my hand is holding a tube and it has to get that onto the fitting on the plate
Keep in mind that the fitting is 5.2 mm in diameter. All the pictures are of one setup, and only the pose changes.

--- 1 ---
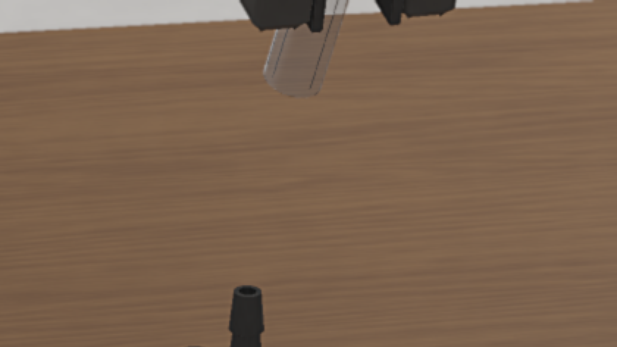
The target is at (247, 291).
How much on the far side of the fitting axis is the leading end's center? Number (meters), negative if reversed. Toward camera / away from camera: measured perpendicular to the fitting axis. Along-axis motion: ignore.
-0.0046

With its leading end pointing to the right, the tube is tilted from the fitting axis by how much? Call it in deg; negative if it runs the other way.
-13

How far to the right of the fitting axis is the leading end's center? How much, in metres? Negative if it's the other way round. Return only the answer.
0.0052
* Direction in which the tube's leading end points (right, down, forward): [-0.29, 0.76, 0.59]
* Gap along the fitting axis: 0.0346 m

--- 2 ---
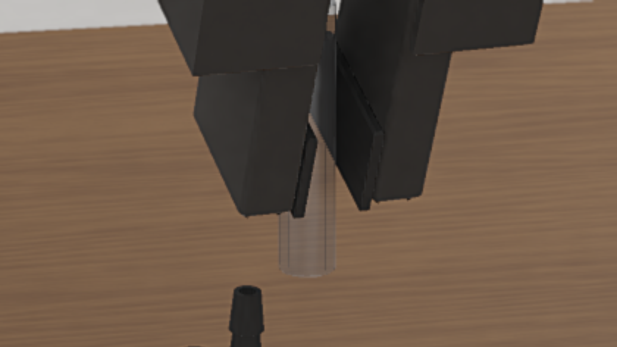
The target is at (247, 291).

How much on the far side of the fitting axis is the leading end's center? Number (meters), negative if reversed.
0.0068

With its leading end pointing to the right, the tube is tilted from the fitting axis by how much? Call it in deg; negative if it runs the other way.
2

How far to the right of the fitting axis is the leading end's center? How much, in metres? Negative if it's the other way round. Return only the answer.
0.0085
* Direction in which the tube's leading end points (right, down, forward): [-0.02, 0.94, 0.35]
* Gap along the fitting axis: 0.0008 m

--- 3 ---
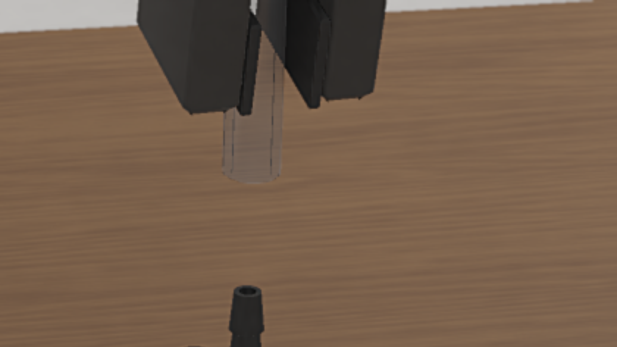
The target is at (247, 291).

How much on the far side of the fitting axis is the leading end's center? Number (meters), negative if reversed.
0.0000

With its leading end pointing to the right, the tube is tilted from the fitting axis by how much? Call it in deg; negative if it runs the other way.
0

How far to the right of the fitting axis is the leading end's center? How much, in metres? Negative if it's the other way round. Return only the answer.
0.0000
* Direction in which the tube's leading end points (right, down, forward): [-0.06, 0.89, 0.45]
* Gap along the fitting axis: 0.0185 m

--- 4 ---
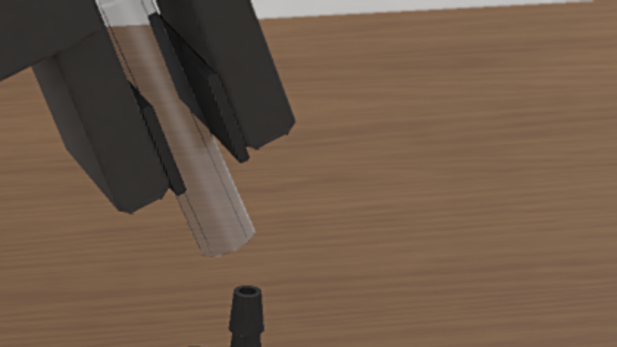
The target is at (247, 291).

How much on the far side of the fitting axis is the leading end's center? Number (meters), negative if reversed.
-0.0021

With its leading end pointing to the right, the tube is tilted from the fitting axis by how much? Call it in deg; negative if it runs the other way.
24

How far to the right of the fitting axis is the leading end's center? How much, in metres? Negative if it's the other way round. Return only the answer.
-0.0029
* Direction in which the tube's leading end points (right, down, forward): [0.36, 0.84, 0.40]
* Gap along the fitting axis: 0.0084 m

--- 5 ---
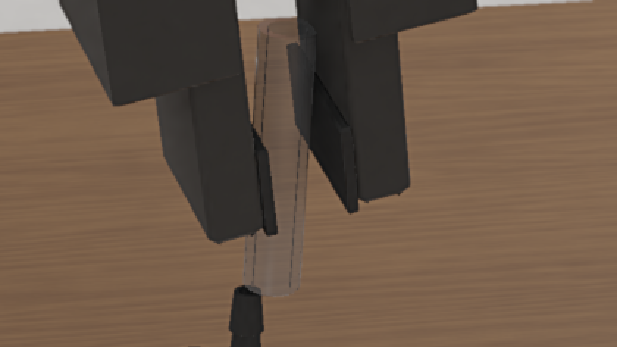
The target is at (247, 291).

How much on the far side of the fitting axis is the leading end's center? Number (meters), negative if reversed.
0.0019

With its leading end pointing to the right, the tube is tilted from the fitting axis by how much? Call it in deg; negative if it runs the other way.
-1

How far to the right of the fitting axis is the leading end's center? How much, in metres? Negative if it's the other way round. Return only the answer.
0.0034
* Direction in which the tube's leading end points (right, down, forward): [-0.09, 0.88, 0.46]
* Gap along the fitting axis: 0.0003 m

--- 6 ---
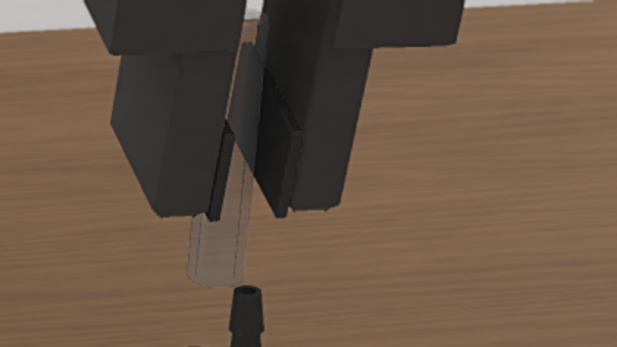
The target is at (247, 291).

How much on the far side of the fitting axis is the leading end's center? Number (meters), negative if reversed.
0.0019

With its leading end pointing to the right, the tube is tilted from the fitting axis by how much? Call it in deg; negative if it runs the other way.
-3

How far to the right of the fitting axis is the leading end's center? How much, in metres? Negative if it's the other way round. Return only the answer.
-0.0048
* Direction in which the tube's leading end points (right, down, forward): [-0.12, 0.90, 0.42]
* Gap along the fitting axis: 0.0012 m

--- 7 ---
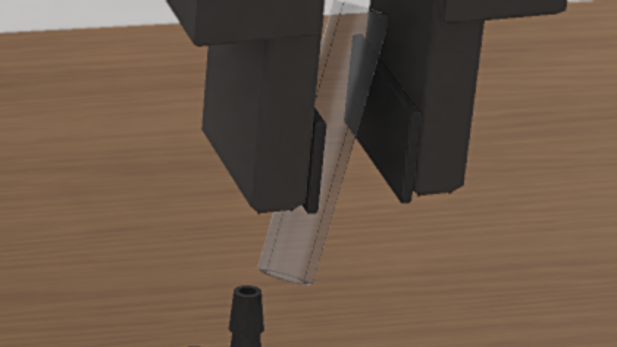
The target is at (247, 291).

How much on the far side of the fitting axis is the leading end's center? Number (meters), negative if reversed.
-0.0042

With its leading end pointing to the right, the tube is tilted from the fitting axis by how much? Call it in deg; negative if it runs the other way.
-14

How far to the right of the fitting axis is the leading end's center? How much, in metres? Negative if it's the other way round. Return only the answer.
0.0053
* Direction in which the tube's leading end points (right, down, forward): [-0.28, 0.95, 0.15]
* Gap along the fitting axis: 0.0044 m

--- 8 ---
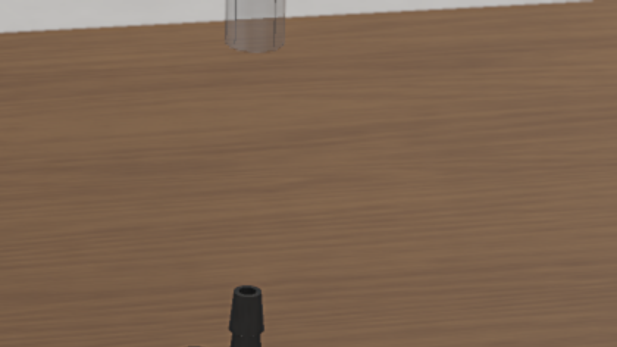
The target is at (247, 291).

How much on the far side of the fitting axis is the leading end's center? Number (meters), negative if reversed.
0.0000

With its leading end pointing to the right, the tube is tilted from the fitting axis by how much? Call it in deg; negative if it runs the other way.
1

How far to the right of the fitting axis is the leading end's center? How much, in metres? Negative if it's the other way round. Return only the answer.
-0.0001
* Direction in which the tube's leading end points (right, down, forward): [-0.05, 0.91, 0.41]
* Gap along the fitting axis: 0.0381 m
